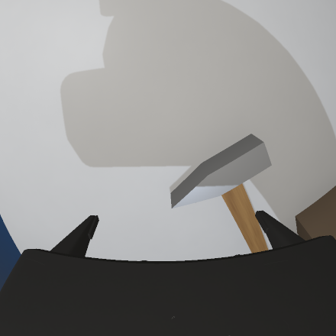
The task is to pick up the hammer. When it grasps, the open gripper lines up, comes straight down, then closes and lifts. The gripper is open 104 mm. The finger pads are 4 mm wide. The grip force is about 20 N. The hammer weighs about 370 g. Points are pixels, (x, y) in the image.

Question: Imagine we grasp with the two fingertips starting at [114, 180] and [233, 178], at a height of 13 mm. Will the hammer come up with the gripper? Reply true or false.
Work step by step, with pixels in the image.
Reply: Way in: a finger hits the hammer at [237, 185].
Answer: false
